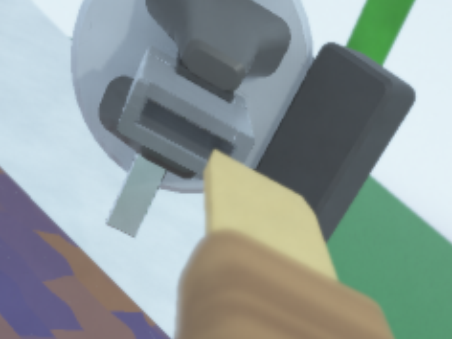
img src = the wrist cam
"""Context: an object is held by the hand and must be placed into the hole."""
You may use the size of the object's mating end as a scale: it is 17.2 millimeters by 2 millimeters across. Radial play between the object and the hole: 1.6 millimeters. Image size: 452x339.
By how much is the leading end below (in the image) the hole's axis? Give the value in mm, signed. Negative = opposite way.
-6.0
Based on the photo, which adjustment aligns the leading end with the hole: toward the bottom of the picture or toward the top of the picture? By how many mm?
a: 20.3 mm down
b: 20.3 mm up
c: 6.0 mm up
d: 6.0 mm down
d
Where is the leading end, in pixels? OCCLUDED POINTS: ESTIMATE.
(257, 176)
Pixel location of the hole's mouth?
(186, 135)
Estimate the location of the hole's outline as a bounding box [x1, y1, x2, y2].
[136, 99, 235, 169]
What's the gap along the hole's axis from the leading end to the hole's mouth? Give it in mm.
Can't tell exactly when looking along the axis: roughly 40 to 58 mm. A side view would help.
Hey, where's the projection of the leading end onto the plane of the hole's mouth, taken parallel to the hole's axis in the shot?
(241, 104)
